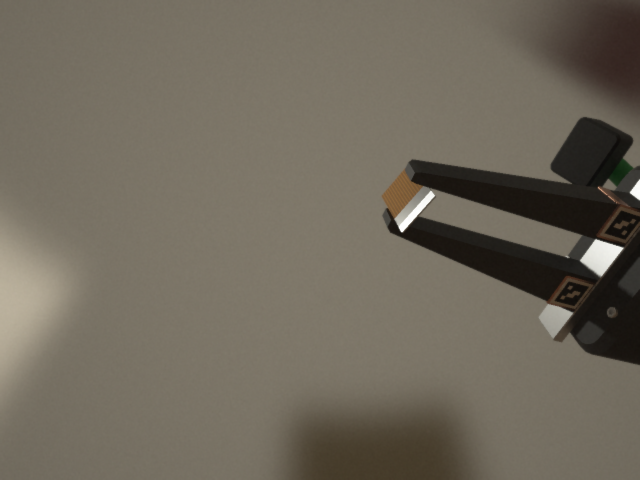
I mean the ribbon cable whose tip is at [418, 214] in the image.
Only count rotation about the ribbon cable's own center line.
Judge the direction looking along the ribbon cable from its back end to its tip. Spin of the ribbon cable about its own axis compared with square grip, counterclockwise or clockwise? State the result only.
Counterclockwise
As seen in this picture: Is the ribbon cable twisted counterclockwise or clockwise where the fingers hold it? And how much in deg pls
Clockwise, 16 deg
